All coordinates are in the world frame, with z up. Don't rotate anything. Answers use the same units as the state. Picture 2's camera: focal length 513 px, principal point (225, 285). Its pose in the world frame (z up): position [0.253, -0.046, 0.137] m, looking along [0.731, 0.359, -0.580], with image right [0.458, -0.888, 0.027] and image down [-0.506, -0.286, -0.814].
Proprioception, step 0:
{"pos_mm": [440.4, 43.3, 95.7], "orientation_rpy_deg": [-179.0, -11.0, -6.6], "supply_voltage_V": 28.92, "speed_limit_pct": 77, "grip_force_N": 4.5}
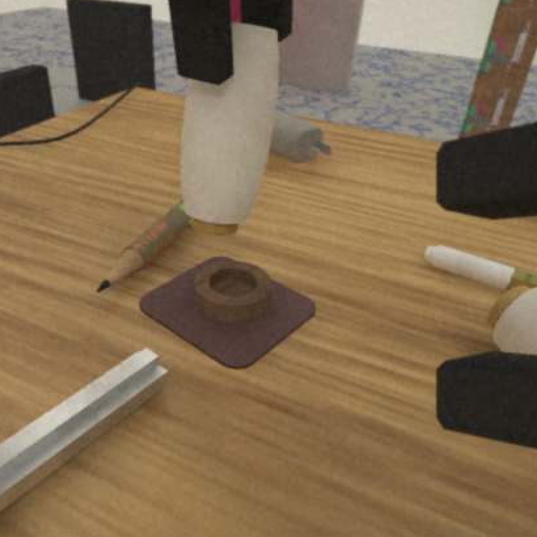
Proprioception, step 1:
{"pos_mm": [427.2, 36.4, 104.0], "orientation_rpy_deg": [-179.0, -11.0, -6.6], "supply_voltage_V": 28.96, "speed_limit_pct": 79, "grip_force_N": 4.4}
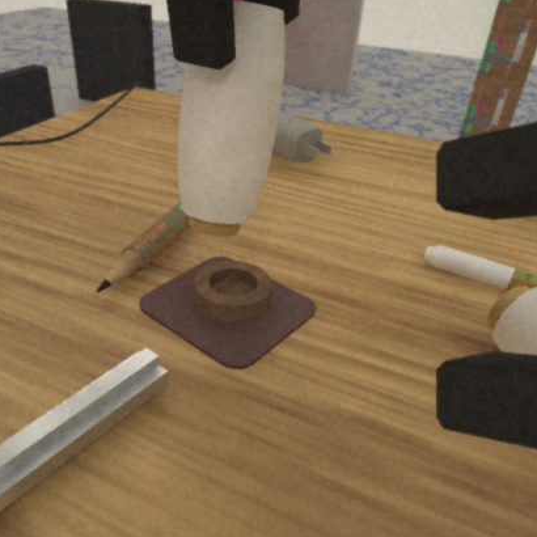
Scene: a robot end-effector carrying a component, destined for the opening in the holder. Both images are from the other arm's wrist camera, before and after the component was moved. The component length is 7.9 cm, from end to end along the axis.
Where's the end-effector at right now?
[427.2, 36.4, 104.0]

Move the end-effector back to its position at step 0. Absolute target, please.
[440.4, 43.3, 95.7]
